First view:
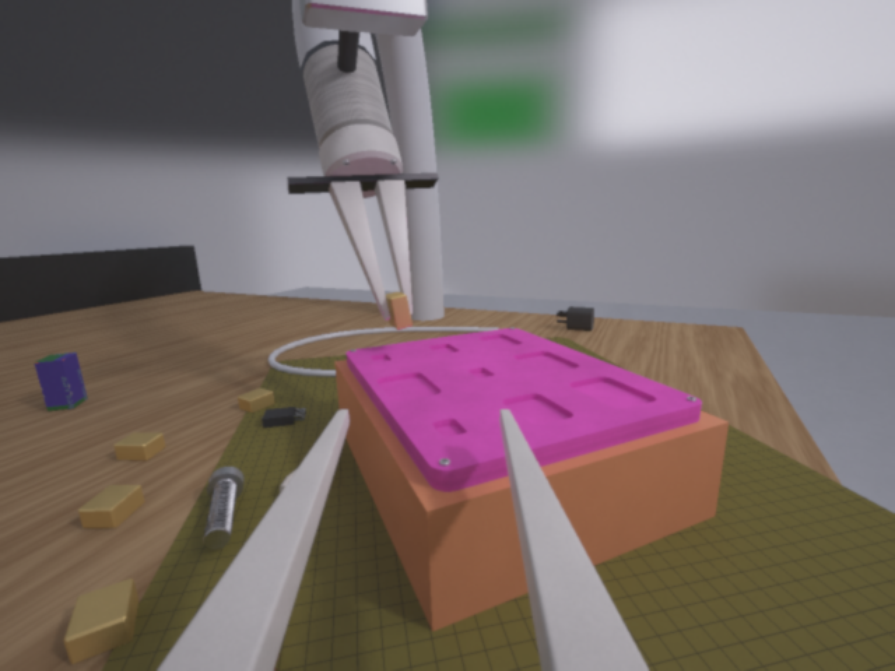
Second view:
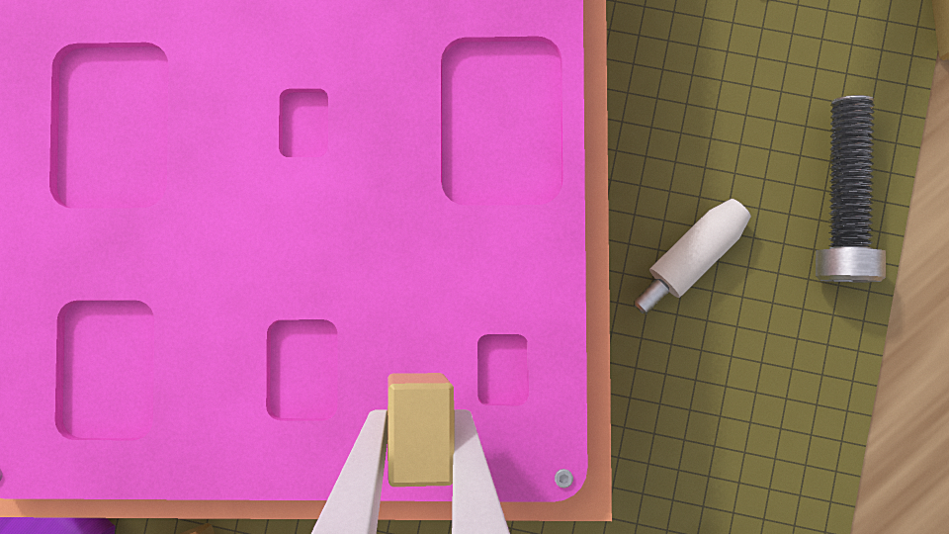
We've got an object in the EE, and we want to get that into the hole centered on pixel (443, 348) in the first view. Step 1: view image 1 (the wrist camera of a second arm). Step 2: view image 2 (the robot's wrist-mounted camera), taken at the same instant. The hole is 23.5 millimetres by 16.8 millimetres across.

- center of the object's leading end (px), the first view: (401, 325)
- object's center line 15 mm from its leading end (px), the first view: (397, 305)
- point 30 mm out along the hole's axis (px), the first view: (442, 308)
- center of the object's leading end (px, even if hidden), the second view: (416, 417)
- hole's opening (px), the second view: (301, 369)
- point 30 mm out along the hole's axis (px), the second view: (266, 381)
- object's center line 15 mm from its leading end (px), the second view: (419, 428)
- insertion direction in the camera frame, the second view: [0.04, 0.05, 1.00]
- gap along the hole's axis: 18.7 mm
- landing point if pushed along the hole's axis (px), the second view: (424, 407)
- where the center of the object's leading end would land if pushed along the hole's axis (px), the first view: (402, 351)
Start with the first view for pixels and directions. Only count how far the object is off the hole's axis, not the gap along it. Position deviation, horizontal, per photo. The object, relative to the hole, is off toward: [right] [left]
Left
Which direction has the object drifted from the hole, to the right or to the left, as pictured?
It has drifted to the left.
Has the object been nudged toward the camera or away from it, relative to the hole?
Toward it
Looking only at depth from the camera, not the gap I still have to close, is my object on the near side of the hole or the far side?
It's on the near side.
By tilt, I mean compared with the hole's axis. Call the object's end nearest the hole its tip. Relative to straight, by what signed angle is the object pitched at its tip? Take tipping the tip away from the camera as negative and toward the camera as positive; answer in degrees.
-2°
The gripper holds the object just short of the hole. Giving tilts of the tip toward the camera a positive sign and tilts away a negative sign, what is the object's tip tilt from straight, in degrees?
-2°
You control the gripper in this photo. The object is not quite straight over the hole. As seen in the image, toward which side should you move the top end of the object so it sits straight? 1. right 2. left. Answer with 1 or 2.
1
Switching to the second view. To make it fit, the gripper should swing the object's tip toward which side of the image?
Right
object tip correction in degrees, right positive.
8
